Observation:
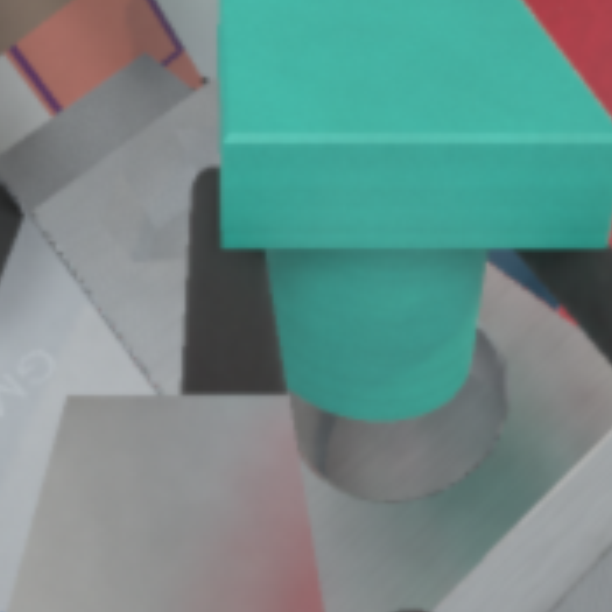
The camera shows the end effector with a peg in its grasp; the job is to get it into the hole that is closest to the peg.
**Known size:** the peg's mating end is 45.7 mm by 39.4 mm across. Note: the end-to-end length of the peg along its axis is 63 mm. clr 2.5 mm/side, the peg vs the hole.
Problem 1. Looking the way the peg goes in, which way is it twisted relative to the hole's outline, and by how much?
Clockwise, 31°

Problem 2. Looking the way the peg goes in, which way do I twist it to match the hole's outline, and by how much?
Counterclockwise, 31°

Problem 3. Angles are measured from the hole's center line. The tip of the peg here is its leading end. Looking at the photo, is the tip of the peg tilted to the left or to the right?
To the left.

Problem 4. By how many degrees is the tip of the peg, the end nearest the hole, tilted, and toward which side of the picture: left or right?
22° to the left

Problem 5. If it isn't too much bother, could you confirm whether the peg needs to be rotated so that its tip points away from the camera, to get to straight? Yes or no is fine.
Yes

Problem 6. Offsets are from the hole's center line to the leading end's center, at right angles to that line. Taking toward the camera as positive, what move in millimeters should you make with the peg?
-2.0 mm

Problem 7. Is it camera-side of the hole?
Yes.
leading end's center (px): (363, 342)
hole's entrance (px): (392, 387)
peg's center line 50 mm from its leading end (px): (384, 114)
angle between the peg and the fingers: 73 deg
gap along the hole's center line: 19.7 mm
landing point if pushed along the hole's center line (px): (389, 398)
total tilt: 23 deg
